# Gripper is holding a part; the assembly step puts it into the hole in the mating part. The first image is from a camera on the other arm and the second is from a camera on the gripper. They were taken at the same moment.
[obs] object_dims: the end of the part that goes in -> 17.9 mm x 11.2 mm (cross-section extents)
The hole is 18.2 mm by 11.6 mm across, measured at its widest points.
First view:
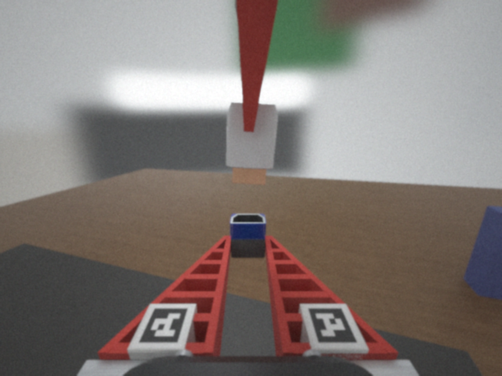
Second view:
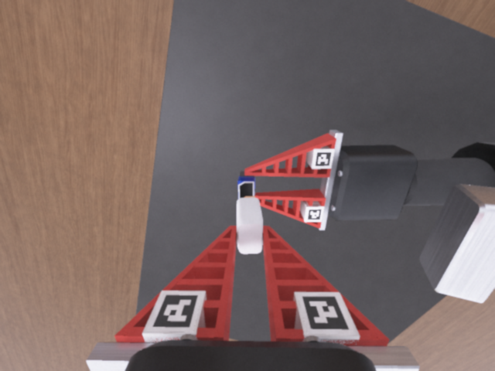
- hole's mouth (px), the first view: [248, 218]
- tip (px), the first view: [248, 180]
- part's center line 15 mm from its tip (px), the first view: [250, 154]
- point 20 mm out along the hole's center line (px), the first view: [248, 187]
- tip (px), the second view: [247, 206]
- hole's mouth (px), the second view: [246, 192]
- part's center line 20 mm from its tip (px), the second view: [248, 220]
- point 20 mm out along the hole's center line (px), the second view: [244, 203]
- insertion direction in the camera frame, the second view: [0.06, -0.44, 0.90]
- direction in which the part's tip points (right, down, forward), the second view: [-0.02, -0.39, 0.92]
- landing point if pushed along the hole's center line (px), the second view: [249, 191]
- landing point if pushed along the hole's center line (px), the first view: [248, 220]
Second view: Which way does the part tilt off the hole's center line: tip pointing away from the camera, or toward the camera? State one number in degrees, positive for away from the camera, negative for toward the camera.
4
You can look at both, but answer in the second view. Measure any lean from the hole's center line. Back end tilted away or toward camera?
toward
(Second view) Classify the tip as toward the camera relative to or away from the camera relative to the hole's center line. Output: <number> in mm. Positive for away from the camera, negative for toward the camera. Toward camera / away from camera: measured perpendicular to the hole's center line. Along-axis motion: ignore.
-0.7
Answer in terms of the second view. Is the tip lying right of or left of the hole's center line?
right
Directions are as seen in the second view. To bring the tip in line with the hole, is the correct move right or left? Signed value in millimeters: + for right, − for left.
-2.5
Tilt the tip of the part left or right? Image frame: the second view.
Right
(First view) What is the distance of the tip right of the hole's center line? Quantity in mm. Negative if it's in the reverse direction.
0.4
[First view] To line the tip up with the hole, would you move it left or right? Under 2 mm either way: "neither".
neither
